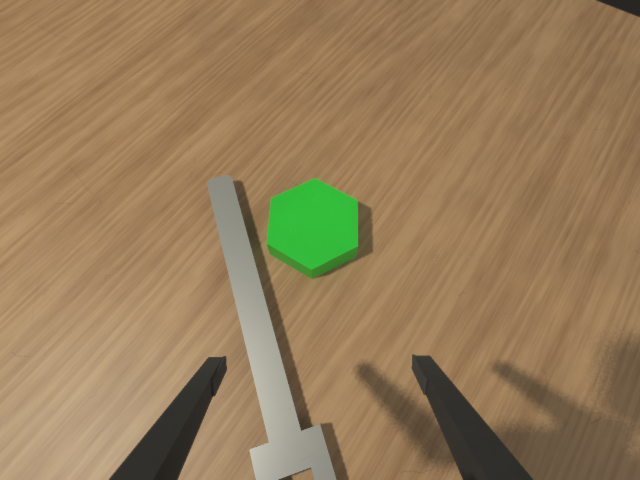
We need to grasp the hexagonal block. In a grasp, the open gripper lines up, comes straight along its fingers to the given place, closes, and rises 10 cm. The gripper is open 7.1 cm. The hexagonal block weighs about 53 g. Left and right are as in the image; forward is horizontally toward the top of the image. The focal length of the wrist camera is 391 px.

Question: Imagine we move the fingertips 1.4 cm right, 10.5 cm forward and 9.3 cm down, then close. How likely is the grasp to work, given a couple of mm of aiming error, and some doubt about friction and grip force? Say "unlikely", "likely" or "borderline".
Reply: unlikely

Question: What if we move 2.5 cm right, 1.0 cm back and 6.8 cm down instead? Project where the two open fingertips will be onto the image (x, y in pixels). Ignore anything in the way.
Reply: (299, 399) and (432, 398)

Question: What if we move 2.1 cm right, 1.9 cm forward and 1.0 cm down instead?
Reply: (285, 320) and (451, 319)

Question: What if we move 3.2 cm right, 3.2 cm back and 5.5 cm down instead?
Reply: (312, 447) and (460, 446)

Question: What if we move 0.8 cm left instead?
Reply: (204, 362) and (389, 361)

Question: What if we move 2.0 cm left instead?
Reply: (175, 362) and (360, 361)

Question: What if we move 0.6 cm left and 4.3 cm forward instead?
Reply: (222, 258) and (387, 257)

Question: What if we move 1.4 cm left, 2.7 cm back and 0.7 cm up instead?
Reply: (172, 442) and (382, 441)

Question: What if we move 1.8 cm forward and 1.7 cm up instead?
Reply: (221, 304) and (416, 303)
